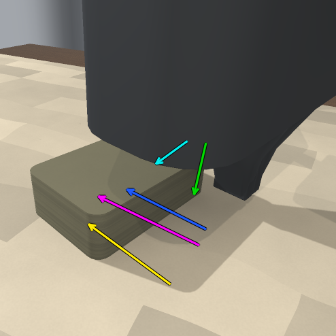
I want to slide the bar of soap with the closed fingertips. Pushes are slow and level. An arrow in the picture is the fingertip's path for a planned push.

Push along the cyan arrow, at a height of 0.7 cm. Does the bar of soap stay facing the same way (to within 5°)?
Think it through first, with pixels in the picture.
The push goes from (186, 141) to (156, 163).
In the picture, it goes mostly left.
The center of mass is at (123, 180). Projected to the push's height, it's at (123, 187).
The push's line passes through the center of mass.
Pushing left, through the center of mass, slides it with almost no turn.
Answer: Yes.
